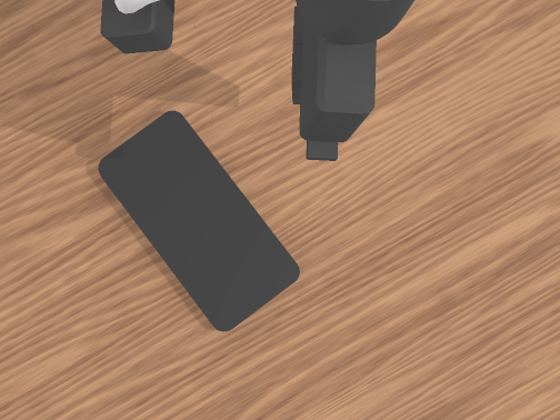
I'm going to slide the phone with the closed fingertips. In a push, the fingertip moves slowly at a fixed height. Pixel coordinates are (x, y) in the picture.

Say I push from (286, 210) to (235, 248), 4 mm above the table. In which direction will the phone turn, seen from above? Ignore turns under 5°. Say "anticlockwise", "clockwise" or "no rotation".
clockwise
